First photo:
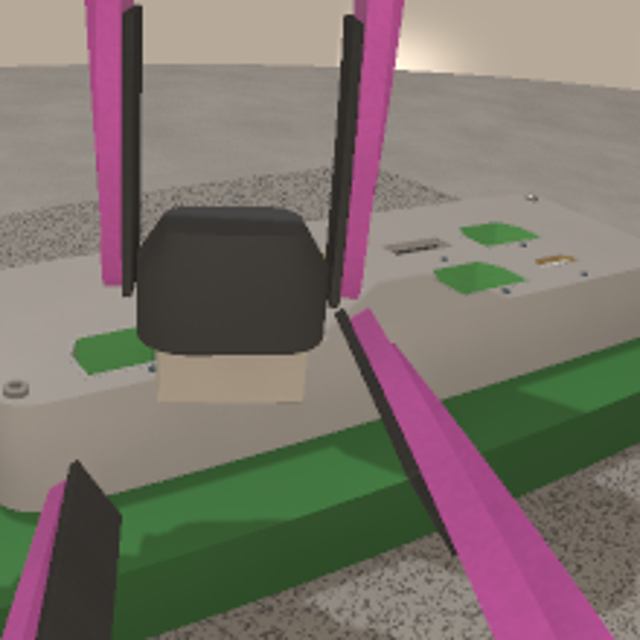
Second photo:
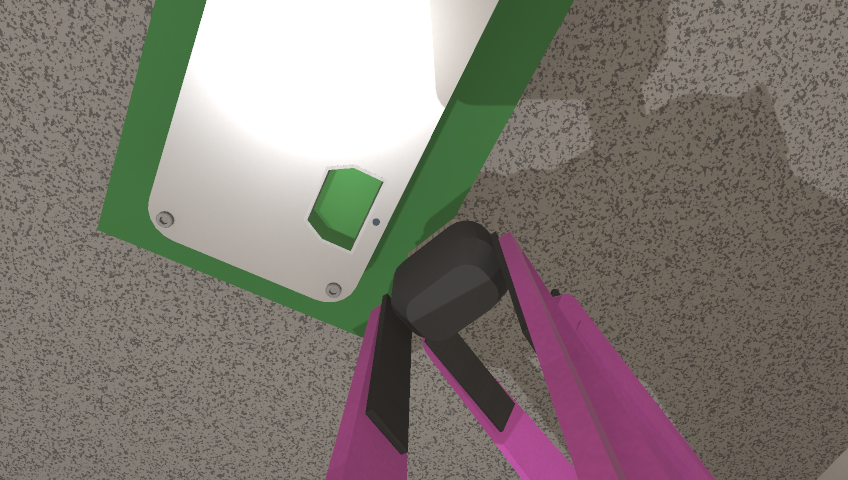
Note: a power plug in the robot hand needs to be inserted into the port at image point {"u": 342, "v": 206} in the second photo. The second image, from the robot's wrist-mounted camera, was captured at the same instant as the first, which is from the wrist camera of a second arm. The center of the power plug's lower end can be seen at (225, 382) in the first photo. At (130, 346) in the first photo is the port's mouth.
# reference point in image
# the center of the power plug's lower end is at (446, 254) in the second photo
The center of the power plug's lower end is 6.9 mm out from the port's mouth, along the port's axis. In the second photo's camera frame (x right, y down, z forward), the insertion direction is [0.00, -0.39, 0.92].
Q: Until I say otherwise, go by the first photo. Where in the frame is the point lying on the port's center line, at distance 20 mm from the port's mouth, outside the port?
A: (130, 243)
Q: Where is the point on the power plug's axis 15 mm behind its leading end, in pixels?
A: (230, 291)
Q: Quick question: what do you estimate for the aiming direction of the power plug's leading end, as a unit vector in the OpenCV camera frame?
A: [-0.02, 0.89, 0.45]
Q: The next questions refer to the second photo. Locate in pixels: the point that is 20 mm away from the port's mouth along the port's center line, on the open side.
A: (329, 234)
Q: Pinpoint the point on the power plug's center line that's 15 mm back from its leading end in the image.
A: (449, 280)
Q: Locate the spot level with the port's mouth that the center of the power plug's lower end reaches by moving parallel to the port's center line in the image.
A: (445, 243)
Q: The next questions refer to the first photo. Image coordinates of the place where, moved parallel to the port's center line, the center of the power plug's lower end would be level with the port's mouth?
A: (223, 420)
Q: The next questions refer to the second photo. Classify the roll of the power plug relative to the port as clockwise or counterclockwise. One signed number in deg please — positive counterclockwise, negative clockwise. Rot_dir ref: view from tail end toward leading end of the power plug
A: -24
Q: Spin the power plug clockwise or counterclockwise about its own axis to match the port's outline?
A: counterclockwise
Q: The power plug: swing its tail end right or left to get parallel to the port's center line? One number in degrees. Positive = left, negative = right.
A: 0
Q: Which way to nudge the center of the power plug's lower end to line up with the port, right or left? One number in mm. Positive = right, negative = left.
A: -29.0
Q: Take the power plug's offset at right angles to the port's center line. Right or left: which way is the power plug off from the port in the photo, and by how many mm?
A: Right, 29.0 mm
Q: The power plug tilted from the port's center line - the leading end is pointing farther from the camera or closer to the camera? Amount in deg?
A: 0 deg
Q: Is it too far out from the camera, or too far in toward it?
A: Too far out from the camera, 6.5 mm.
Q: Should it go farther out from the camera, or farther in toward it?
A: Farther in toward the camera, 6.5 mm.
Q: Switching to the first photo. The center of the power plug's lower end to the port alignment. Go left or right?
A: left
